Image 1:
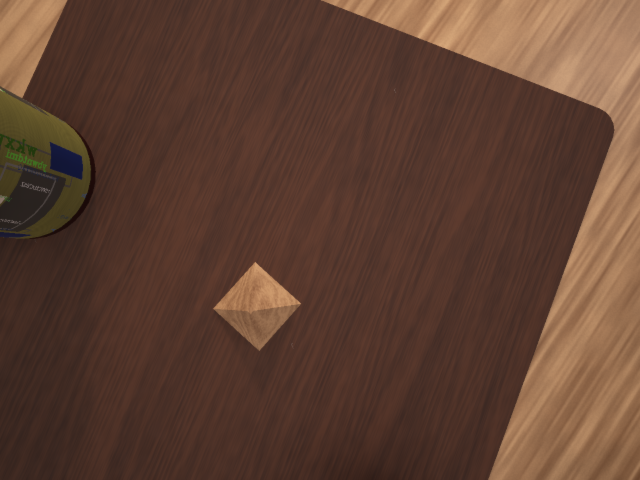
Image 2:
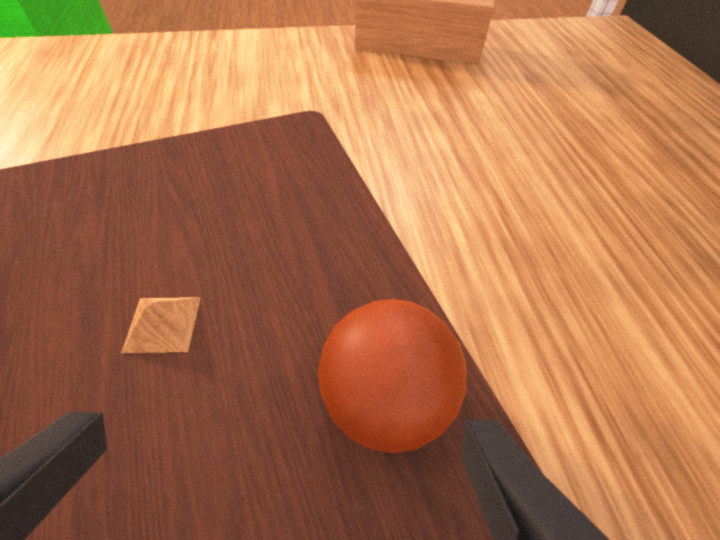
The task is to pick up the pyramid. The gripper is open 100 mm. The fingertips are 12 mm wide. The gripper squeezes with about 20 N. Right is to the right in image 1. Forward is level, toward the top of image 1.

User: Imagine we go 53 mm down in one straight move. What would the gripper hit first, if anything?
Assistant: Nothing
